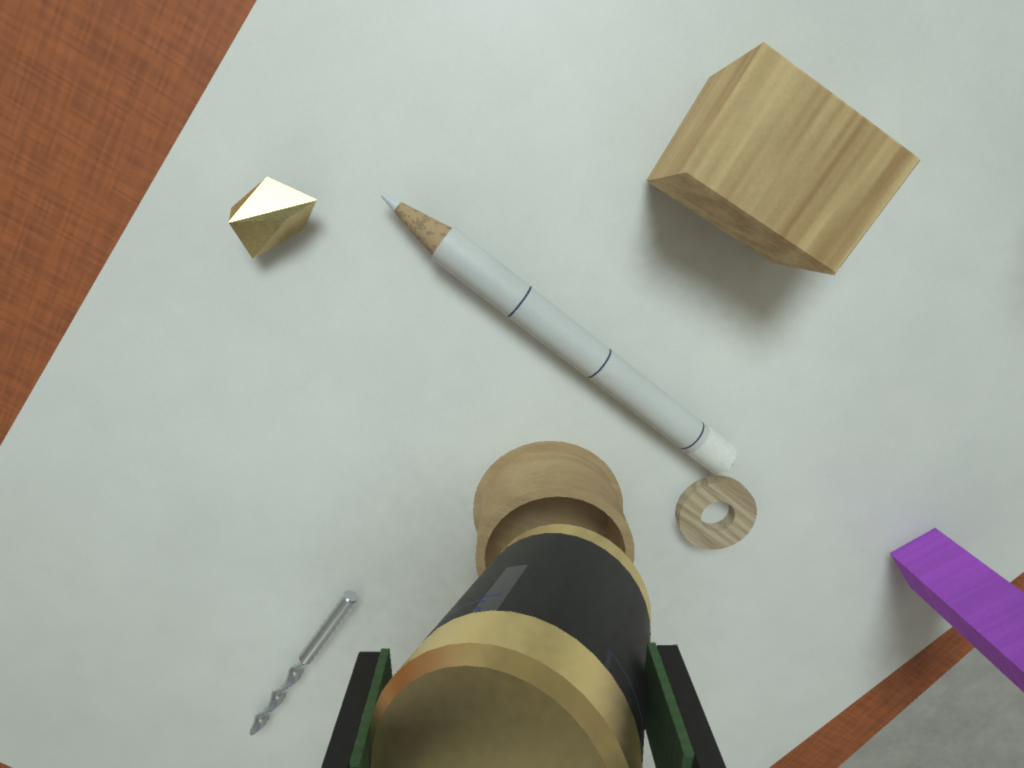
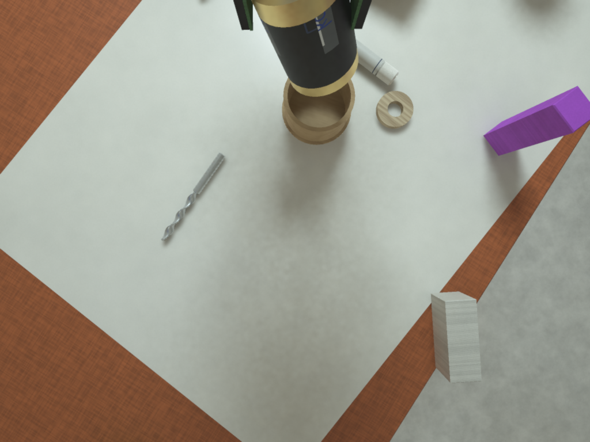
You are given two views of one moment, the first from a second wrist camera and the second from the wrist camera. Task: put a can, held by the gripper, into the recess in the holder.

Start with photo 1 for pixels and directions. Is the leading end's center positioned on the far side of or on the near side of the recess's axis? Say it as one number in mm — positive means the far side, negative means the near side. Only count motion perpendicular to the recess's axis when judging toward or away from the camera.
-5.3
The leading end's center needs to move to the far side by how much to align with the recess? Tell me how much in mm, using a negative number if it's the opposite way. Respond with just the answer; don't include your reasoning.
5.3
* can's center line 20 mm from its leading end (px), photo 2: x=314, y=39
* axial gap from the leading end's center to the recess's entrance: 23.3 mm
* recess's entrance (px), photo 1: x=555, y=558
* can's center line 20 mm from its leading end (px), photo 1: x=548, y=647
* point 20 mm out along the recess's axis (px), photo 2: x=321, y=81
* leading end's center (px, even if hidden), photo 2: x=323, y=68
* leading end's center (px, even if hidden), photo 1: x=567, y=602
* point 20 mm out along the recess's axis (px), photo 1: x=563, y=610
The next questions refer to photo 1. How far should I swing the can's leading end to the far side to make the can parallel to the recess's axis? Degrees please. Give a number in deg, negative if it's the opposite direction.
-19
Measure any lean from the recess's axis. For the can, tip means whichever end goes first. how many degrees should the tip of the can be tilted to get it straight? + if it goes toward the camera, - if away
+19°
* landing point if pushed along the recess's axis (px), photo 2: x=319, y=87
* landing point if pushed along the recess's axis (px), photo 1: x=557, y=542
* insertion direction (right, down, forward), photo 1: [-0.03, -0.31, 0.95]
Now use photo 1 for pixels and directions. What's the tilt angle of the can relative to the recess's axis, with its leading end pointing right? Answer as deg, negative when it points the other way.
15
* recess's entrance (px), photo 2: x=319, y=95
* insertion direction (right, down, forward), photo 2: [-0.01, 0.01, 1.00]
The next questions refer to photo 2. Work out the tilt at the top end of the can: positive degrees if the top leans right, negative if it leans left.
-21°
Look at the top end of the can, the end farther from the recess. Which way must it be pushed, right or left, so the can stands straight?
Right
